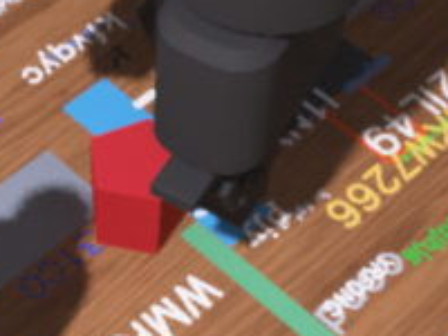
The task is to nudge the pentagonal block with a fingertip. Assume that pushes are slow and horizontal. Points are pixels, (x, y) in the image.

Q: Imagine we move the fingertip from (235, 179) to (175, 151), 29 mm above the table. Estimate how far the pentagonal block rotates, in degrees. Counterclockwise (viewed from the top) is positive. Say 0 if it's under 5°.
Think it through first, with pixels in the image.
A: In the image, it goes mostly left.
The center of mass is at (137, 188). Projected to the push's height, it's at (137, 170).
The push's line passes above the center of mass.
Pushing left, above the center of mass, turns it counterclockwise.
Answer: 23
